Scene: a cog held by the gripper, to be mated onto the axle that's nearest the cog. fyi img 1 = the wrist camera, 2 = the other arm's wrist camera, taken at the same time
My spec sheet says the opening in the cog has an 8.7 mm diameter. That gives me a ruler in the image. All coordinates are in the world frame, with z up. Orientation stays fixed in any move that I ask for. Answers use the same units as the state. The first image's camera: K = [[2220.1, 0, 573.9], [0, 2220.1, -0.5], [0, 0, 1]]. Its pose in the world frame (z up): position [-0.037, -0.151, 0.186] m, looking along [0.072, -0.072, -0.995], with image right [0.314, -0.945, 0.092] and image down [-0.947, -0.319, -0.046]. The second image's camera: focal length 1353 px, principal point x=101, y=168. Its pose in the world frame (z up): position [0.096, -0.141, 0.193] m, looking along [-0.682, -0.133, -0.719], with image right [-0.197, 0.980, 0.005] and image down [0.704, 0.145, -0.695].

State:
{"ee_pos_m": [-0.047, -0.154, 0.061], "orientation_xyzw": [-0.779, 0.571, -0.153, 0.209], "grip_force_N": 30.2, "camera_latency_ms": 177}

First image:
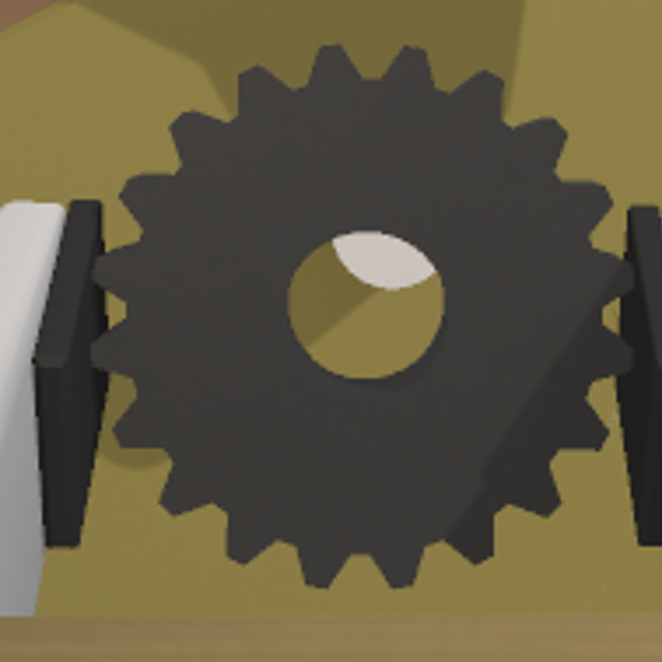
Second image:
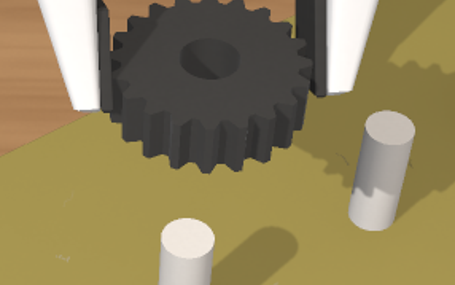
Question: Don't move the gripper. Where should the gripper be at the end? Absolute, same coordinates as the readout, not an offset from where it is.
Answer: [-0.047, -0.154, 0.061]
